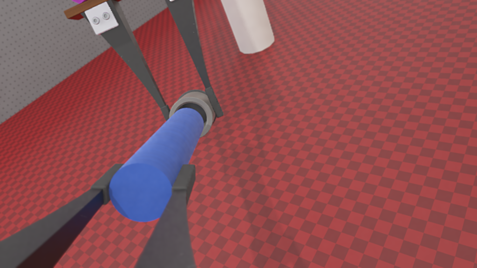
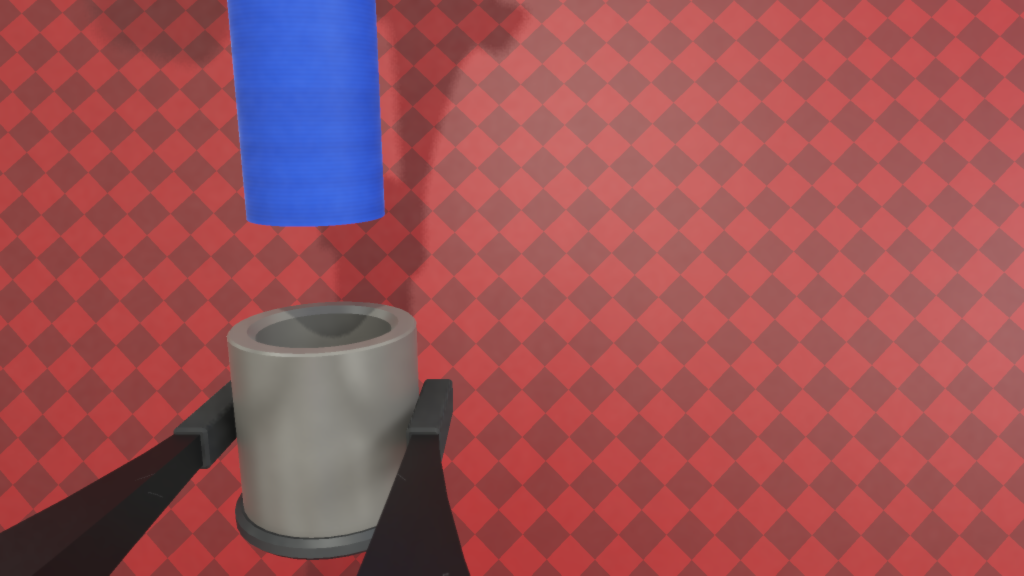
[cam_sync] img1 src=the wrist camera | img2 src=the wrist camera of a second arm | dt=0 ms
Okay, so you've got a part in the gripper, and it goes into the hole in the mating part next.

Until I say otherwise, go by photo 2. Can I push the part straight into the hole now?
Yes. It's lined up and straight, so slide it straight in.
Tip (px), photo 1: (187, 124)
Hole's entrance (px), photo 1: (190, 118)
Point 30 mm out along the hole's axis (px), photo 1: (184, 127)
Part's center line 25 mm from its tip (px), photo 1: (181, 133)
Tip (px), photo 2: (317, 216)
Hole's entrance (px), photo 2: (324, 324)
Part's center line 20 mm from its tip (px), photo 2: (309, 93)
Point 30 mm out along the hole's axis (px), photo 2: (313, 151)
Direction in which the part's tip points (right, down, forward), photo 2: [0.00, 0.97, 0.24]
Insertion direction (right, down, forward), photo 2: [0.00, 0.97, 0.24]
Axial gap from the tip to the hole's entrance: 19.2 mm
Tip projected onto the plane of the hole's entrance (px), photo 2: (324, 324)
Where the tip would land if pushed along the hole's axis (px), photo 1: (190, 118)
